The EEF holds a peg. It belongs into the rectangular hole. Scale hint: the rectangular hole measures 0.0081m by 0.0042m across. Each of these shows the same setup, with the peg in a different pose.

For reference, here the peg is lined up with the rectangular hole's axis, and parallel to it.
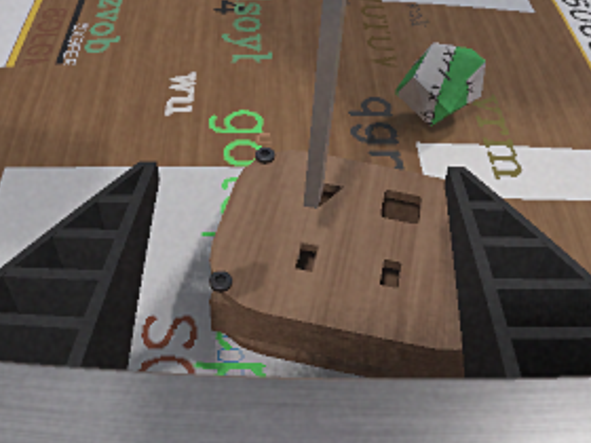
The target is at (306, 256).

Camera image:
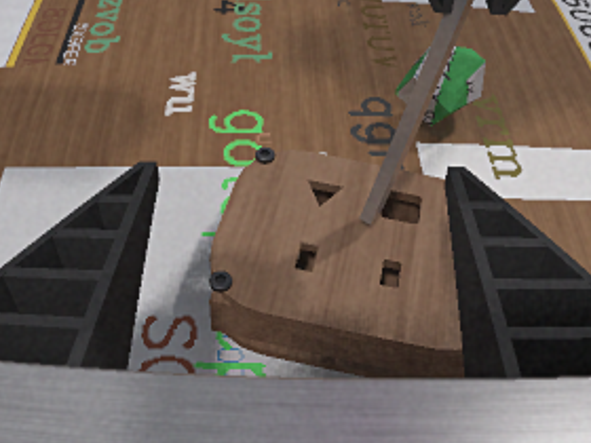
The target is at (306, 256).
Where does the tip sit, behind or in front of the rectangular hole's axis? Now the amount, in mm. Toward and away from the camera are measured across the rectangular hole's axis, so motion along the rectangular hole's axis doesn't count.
behind, 13.4 mm

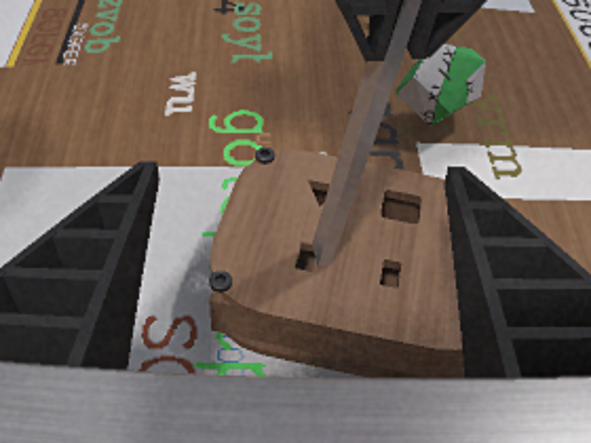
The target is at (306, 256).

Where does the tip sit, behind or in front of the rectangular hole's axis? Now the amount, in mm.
behind, 0.9 mm

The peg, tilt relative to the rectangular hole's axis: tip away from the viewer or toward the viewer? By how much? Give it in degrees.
0 degrees

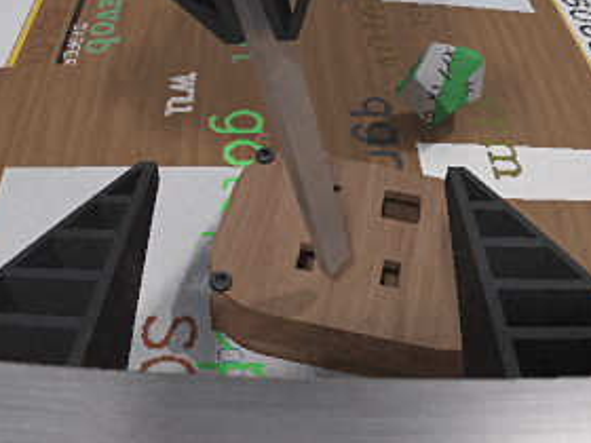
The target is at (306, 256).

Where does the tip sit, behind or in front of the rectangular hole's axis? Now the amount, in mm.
in front, 9.1 mm

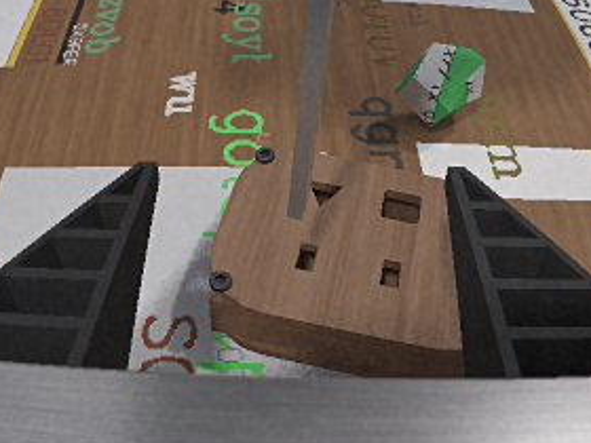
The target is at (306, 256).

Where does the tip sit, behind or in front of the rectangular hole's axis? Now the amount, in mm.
in front, 8.4 mm

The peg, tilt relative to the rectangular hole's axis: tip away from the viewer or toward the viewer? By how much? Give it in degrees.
toward, 3 degrees

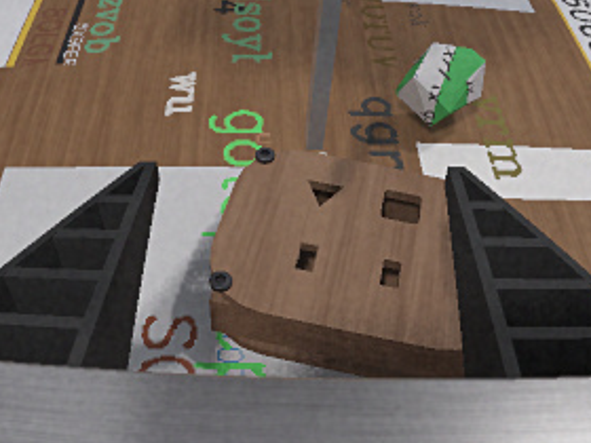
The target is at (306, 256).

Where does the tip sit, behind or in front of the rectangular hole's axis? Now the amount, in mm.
in front, 0.4 mm

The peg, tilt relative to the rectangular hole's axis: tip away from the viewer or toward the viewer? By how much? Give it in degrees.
toward, 9 degrees

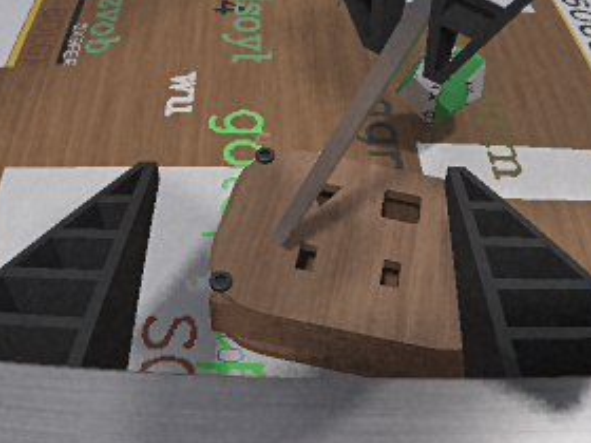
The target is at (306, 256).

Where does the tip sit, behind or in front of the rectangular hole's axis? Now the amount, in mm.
in front, 1.0 mm

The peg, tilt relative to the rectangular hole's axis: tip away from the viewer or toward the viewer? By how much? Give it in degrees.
away, 9 degrees

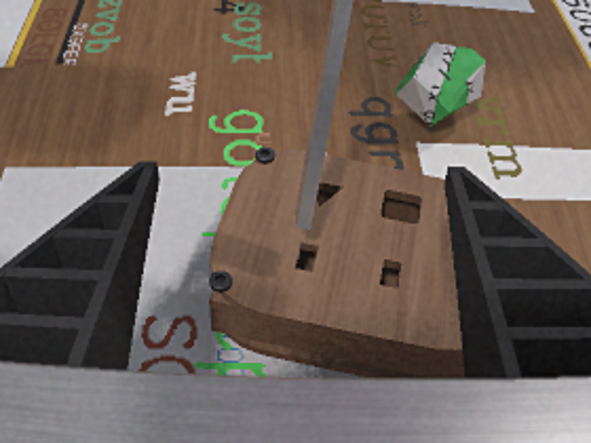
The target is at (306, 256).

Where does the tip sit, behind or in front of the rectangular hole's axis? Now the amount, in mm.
behind, 0.2 mm

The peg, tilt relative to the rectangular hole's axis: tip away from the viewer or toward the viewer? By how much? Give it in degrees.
toward, 23 degrees
